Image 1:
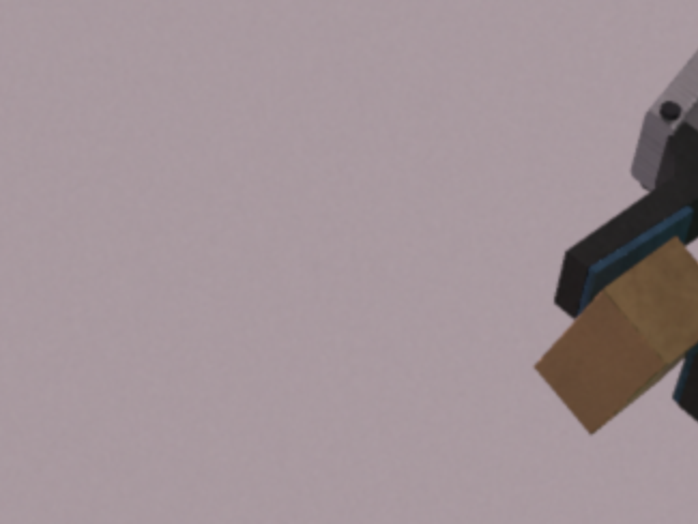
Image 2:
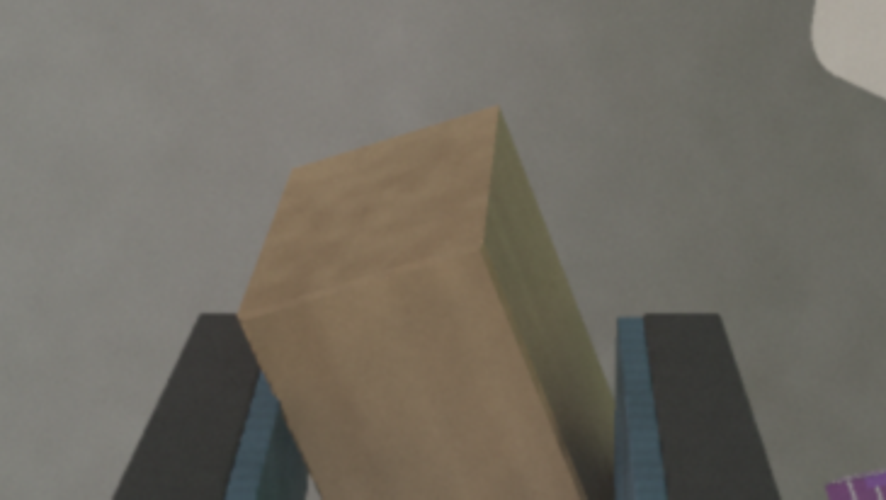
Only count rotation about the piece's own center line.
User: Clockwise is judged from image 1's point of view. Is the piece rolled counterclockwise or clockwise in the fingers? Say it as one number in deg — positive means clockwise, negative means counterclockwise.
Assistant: 20
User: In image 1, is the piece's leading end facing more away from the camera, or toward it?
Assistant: toward
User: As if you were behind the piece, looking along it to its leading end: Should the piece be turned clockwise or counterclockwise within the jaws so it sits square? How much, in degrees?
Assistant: 20° clockwise
